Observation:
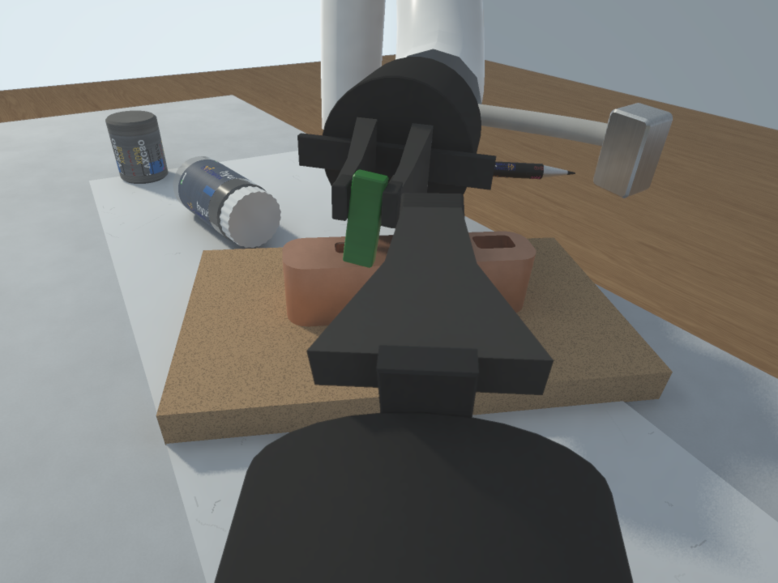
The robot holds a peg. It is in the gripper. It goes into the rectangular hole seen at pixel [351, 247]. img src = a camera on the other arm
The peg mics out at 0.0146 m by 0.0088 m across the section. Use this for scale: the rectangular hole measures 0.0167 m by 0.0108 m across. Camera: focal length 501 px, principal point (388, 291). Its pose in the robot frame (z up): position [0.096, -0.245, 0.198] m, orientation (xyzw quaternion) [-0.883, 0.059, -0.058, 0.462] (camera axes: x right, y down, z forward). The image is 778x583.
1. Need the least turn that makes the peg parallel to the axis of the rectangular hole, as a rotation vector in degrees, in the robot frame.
[0, -6, 0]

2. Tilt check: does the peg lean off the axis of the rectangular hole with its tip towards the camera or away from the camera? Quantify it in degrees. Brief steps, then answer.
Tip at (358, 261)
30 mm back along its center line: (367, 204)
If it were straight, that would be at (359, 204)
The difference has a component of 0.3 px away from the camera
At about 0.95 px/mm, that's 0.3 / 0.95 = 0.3 mm
Its top leans asin(0.3 / 30) = 1° that way, so its tip points towards the camera
Final answer: towards, 1 degree

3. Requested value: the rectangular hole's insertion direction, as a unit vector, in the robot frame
[0.00, 0.00, -1.00]

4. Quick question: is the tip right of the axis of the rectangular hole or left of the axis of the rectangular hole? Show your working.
Tip at (358, 261), rectangular hole at (351, 247)
Gap along the axis ≈ 14.1 mm
Pushed straight in, it lands at (358, 285)
Its miss has a component of 7.7 px right
Scale that way ≈ 1.89 px/mm
Offset = 7.7 / 1.89 = 4.1 mm
Final answer: right

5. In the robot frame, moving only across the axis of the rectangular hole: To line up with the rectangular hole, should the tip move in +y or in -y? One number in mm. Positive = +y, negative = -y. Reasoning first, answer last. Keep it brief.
Move right ≈ -4.1 mm, along [0.99, -0.11, 0.00]
Move away from the camera ≈ 38.5 mm, along [0.11, 0.99, 0.00]
y: -4.1 × -0.11 + 38.5 × 0.99 = 38.6 mm
Final answer: 38.6

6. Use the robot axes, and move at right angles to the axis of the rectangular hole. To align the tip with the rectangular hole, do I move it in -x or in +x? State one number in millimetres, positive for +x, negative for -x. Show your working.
Move right ≈ -4.1 mm, along [0.99, -0.11, 0.00]
Move away from the camera ≈ 38.5 mm, along [0.11, 0.99, 0.00]
x: -4.1 × 0.99 + 38.5 × 0.11 = 0.2 mm
Final answer: 0.2

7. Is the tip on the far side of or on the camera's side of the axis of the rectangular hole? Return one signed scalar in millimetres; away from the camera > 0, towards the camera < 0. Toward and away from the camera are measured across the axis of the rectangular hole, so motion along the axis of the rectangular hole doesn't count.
-38.5

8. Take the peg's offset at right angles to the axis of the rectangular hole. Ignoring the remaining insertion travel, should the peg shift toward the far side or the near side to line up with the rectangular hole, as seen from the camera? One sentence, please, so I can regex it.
It should shift toward the far side.

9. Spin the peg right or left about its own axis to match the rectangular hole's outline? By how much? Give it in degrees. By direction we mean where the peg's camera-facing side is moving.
right, 22 degrees

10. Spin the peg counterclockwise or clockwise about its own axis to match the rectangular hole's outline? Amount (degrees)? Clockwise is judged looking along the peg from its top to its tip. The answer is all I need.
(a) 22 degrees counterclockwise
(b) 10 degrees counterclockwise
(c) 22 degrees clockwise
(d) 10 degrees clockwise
a

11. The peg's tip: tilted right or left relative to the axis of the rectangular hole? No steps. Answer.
left

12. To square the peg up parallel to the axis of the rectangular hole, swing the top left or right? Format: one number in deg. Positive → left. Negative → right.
6

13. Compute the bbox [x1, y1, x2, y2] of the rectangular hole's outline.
[335, 241, 367, 252]
